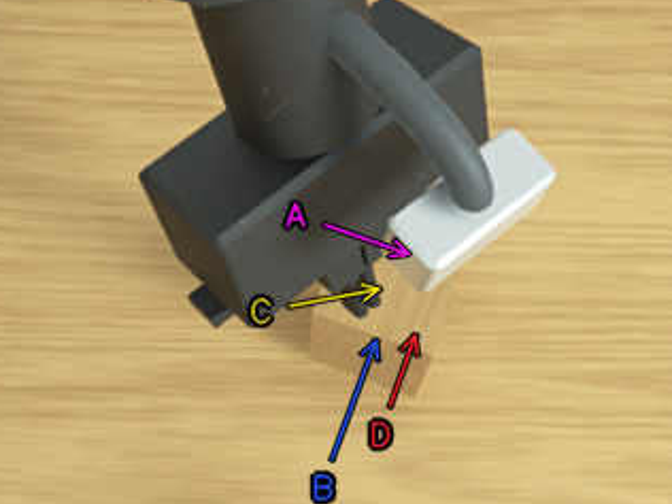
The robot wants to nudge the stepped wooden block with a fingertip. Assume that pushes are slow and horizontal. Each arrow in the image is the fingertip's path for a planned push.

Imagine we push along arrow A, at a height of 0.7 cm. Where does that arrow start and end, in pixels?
From (324, 224) to (408, 254)

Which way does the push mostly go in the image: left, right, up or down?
right

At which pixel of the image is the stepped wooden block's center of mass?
(383, 312)

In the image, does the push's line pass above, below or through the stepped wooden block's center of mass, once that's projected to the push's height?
Above it

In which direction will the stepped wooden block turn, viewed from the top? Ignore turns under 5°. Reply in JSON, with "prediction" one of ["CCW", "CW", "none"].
{"prediction": "CW"}
